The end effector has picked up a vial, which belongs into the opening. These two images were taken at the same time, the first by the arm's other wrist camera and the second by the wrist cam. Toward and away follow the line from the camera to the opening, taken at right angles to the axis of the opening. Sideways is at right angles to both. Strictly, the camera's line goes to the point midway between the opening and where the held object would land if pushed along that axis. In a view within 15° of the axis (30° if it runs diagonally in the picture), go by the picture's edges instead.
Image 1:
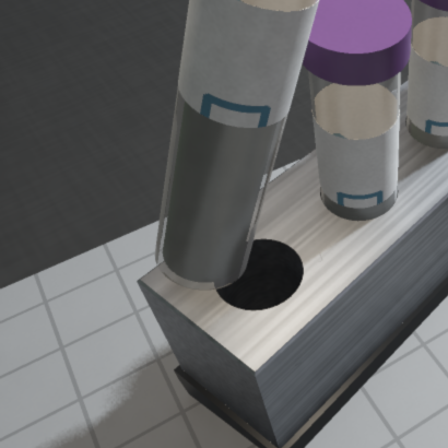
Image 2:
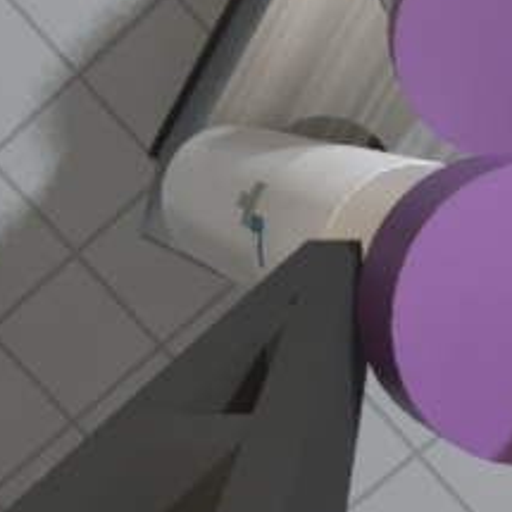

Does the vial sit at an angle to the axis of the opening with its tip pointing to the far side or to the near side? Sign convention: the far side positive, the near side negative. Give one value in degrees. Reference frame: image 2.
10
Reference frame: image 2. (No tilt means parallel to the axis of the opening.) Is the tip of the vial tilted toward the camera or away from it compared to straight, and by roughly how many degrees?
Away from the camera, 10°
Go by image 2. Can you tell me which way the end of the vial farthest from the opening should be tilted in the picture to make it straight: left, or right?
Left
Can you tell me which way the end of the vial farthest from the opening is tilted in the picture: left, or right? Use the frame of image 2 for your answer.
Right
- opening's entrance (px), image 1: (259, 273)
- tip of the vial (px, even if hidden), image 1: (201, 259)
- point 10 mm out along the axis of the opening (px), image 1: (252, 247)
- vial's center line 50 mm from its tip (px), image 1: (239, 75)
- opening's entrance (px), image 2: (324, 186)
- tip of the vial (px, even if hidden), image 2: (231, 195)
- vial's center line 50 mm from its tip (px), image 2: (351, 242)
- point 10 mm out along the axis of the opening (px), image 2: (327, 208)
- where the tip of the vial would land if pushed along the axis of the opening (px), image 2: (232, 190)
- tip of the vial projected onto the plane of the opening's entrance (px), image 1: (204, 265)
